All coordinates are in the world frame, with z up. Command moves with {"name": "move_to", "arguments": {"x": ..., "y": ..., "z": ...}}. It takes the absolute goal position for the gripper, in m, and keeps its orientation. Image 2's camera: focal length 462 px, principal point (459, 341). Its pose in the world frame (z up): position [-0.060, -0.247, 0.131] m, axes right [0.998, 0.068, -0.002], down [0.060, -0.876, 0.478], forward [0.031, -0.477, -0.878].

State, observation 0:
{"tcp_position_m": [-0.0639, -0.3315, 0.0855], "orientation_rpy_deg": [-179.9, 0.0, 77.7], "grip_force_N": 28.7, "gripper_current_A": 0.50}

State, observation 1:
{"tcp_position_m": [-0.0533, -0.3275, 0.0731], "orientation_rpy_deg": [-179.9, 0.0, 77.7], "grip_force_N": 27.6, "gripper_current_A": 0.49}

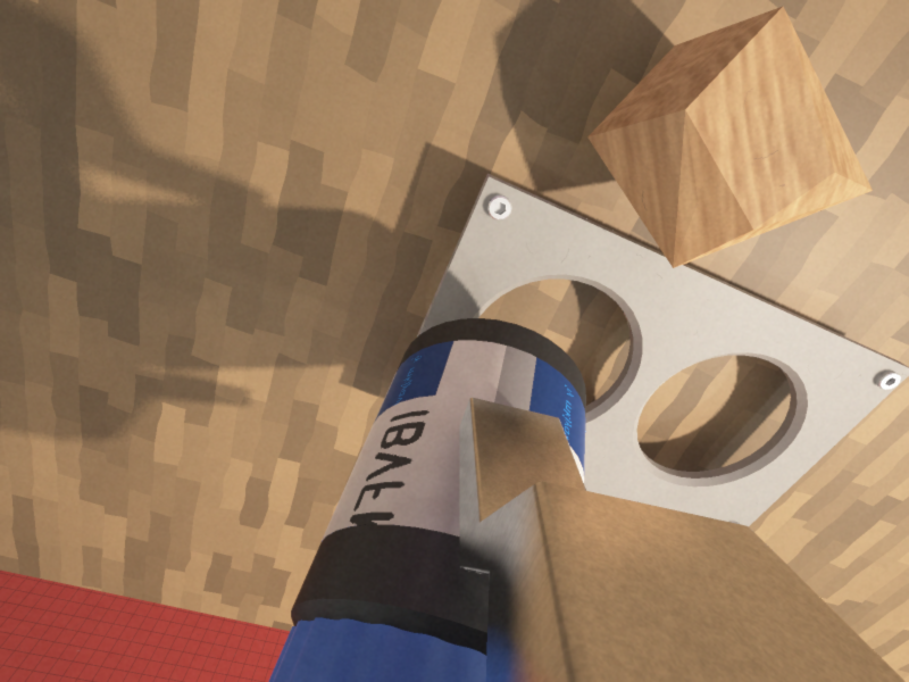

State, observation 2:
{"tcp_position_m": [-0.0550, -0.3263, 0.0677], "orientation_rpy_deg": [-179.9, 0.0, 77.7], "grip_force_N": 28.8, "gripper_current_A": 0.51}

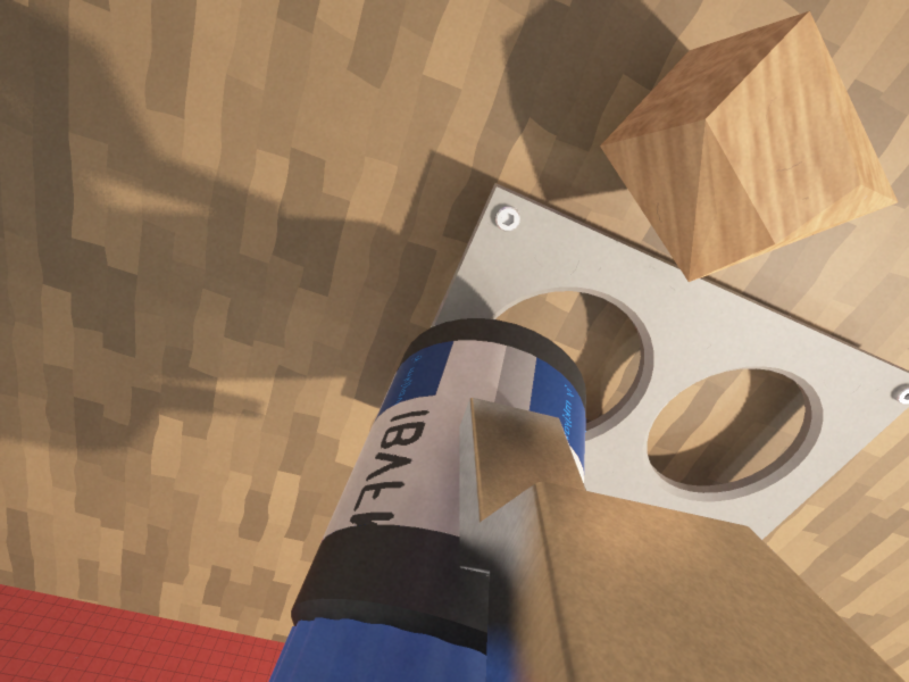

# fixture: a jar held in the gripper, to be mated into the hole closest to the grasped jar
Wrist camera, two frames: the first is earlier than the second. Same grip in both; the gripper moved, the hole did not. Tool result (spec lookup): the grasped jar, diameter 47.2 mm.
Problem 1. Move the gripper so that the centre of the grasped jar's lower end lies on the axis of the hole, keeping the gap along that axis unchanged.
{"name": "move_to", "arguments": {"x": -0.0345, "y": -0.3304, "z": 0.0677}}

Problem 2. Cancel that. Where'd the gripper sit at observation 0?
[-0.0639, -0.3315, 0.0855]

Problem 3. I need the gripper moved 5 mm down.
{"name": "move_to", "arguments": {"x": -0.0550, "y": -0.3263, "z": 0.0627}}
